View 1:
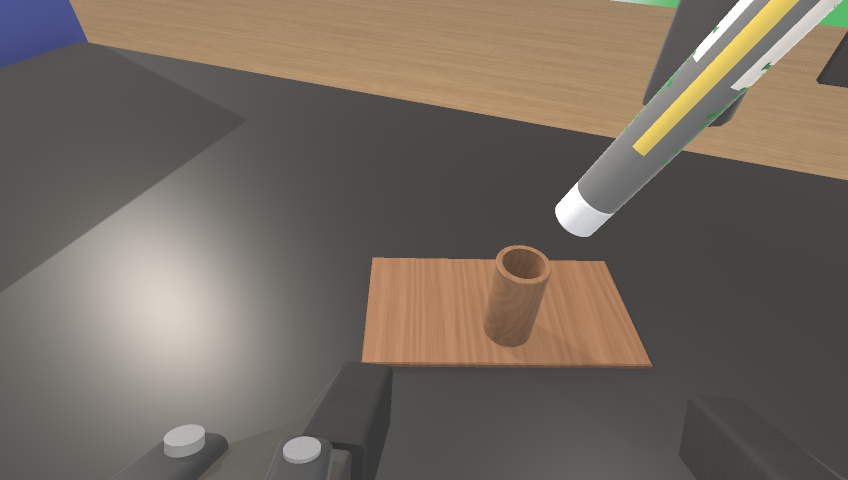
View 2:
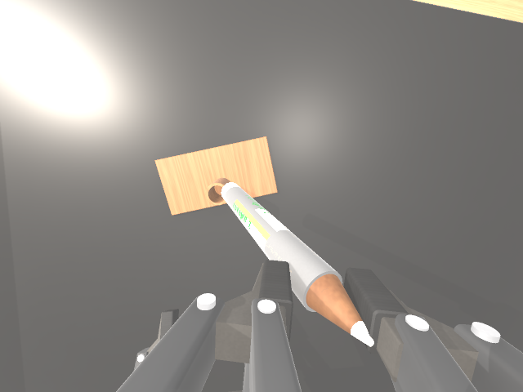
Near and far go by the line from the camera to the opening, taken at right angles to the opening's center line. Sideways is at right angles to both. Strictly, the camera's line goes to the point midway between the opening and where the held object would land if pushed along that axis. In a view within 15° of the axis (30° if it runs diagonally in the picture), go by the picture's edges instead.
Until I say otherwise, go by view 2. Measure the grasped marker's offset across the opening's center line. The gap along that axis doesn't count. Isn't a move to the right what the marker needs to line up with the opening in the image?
No
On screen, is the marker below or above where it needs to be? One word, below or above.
above
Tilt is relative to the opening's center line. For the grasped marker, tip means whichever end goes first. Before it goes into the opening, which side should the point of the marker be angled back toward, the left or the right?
It should be angled back toward the right.
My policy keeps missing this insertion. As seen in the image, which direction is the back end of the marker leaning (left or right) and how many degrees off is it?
Right, 19 degrees
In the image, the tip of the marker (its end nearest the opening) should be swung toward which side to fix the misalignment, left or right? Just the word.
right
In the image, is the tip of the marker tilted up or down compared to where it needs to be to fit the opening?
up
